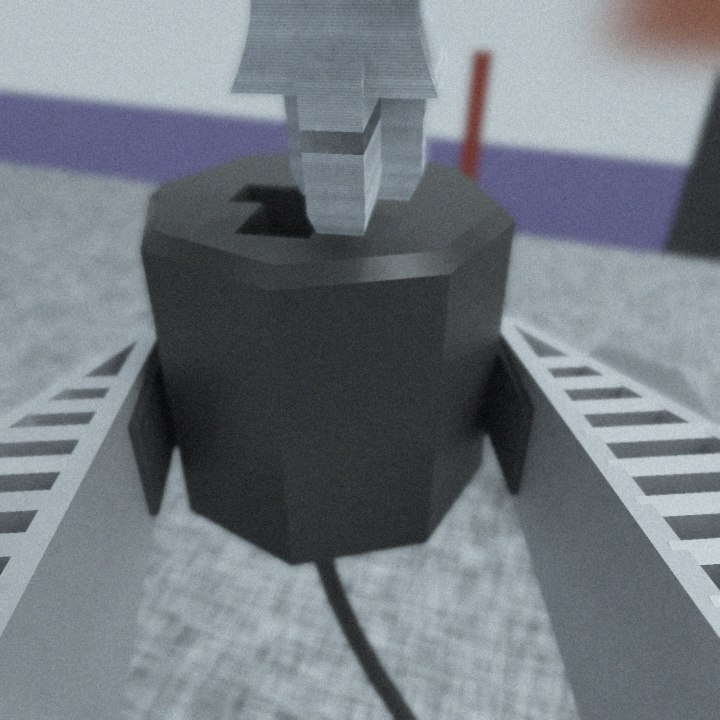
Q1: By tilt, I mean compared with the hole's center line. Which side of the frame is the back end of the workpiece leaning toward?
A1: Left

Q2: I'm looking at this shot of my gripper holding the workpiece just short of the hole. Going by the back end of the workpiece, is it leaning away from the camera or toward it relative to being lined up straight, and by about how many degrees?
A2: Toward the camera, 7°

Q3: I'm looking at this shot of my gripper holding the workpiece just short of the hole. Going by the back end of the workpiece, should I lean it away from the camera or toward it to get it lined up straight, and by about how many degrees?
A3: Away from the camera, 7°

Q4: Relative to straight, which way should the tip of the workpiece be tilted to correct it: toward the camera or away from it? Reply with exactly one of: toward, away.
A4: toward

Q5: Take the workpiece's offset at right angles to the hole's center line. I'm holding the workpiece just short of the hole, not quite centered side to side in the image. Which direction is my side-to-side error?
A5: Rightward.

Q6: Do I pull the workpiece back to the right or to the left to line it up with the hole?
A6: left

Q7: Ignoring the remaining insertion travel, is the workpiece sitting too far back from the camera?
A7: No.

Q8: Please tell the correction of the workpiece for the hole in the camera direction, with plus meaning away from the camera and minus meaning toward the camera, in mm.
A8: +8.7 mm

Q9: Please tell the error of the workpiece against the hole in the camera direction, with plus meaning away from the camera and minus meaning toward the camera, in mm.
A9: -8.7 mm
